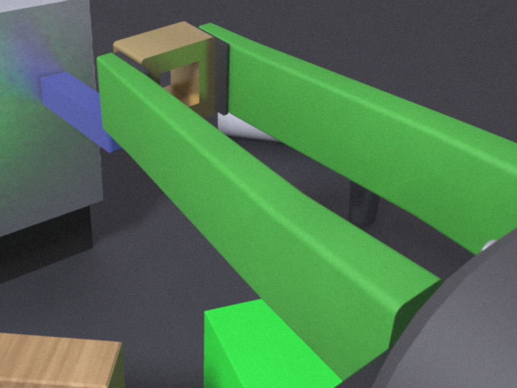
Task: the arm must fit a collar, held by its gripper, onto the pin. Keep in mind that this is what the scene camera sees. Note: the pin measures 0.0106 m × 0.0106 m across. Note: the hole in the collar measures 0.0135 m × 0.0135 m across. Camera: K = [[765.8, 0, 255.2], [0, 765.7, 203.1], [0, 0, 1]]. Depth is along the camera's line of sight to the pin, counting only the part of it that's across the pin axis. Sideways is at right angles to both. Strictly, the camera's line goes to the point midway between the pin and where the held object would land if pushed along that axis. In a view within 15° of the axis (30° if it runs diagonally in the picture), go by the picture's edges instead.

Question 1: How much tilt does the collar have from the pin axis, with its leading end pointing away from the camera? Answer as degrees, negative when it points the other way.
-3
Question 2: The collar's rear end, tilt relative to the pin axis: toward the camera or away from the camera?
away
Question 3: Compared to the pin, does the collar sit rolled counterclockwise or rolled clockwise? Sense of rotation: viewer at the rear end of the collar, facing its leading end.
counterclockwise
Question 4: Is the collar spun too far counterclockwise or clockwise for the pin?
Counterclockwise
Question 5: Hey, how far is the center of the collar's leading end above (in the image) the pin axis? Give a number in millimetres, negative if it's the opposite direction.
22
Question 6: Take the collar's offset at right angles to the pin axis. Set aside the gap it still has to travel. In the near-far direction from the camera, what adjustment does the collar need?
Move it farther from the camera.
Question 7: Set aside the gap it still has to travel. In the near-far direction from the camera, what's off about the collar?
It's too near the camera.
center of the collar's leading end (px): (151,70)
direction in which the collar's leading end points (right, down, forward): [-0.66, -0.47, 0.59]
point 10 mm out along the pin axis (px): (139,147)
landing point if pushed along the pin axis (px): (114,49)
